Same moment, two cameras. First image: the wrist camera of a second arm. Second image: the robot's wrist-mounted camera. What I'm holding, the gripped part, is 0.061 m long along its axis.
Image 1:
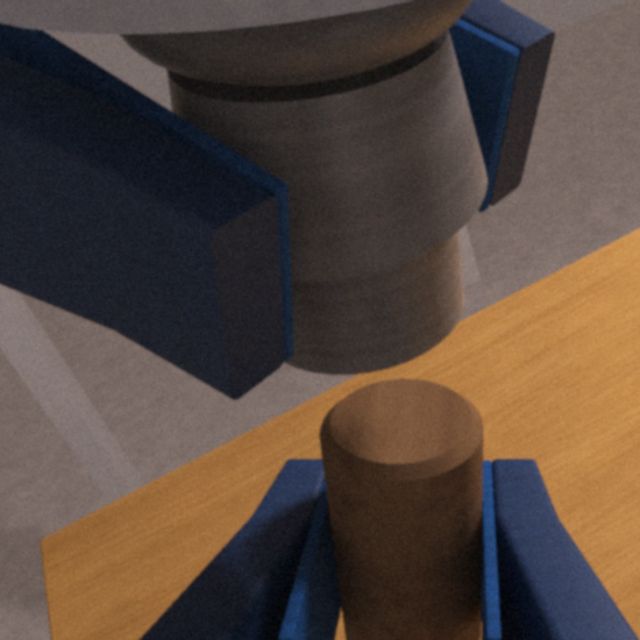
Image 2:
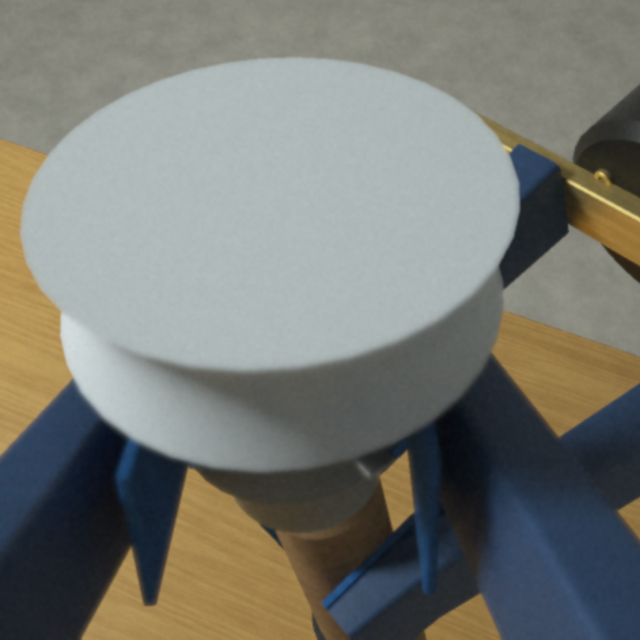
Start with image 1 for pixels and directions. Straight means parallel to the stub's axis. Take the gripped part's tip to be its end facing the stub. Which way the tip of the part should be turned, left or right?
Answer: It should be turned to the left.

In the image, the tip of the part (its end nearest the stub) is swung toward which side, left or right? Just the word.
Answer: right

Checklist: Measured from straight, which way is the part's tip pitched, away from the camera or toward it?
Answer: The tip is pitched 6° away from the camera.

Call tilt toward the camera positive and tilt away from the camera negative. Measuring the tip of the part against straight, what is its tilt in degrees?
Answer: -6°

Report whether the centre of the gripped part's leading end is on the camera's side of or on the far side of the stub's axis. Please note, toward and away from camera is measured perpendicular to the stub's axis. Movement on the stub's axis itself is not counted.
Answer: Far side

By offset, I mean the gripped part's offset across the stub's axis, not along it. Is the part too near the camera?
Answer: No

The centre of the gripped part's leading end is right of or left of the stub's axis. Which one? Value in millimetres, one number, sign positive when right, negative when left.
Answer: -4.2

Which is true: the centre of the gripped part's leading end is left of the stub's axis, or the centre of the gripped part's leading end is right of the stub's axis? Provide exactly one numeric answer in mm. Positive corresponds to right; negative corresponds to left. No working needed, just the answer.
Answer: -4.2
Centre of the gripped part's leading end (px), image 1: (361, 309)
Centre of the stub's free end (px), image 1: (401, 418)
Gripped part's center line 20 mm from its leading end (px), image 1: (333, 163)
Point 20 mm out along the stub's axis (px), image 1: (393, 285)
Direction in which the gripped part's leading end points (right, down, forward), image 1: [0.07, 0.75, 0.66]
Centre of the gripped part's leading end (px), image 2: (304, 462)
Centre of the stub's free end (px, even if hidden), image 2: (319, 479)
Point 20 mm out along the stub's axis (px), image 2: (298, 417)
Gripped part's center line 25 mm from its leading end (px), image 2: (294, 368)
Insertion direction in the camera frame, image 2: [0.13, 0.72, 0.68]
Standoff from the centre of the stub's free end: 14.9 mm
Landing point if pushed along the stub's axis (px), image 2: (320, 506)
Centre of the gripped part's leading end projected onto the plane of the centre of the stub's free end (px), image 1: (369, 404)

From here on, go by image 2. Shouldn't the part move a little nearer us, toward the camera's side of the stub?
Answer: No
